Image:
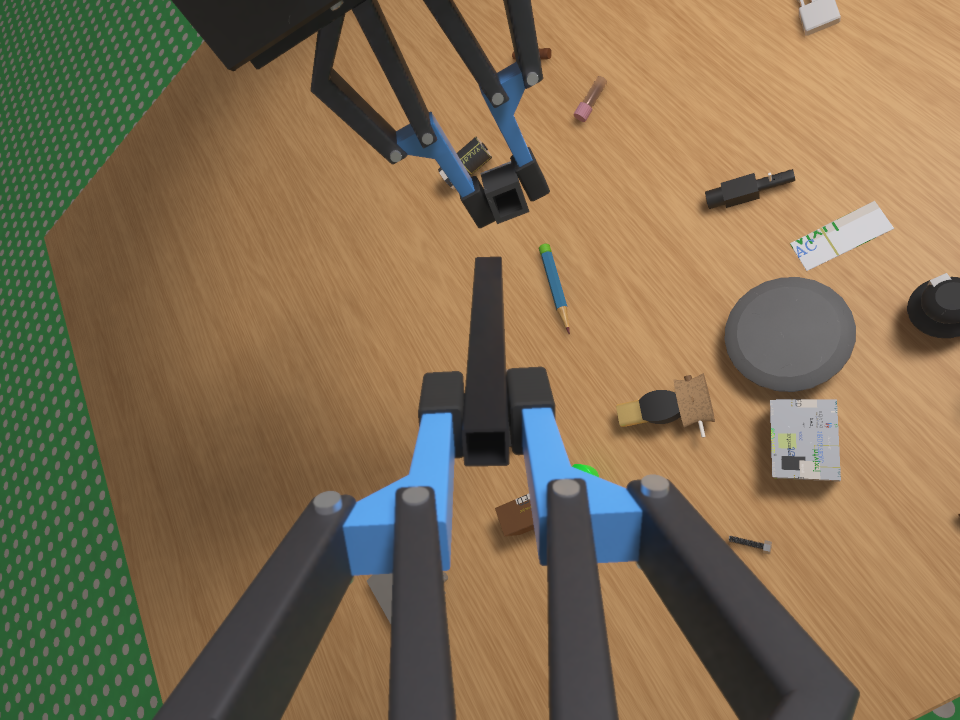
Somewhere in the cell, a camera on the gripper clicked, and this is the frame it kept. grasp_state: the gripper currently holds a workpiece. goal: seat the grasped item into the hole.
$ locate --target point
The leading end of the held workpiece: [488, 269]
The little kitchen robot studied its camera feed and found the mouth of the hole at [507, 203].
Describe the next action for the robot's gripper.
Tilt the workpiece's tail end 3.7° right and 11.3° farther from the camera, pivoting on its tip. Roll it 18.3° counterclockwise, as seen from its tail end. Shift the workpiece 13.8 mm right. Then guide it straight in.
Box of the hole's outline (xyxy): [492, 187, 522, 217]
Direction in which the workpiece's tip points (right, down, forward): [0.02, -0.48, 0.88]
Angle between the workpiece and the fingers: 4.1°
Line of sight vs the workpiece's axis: 20.3°
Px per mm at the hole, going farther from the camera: 2.1
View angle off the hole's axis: 25.6°
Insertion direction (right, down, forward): [-0.09, -0.62, 0.78]

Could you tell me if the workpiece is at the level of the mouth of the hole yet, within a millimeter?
No
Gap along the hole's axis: 49.6 mm
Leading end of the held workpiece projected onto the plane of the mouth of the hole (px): [477, 211]
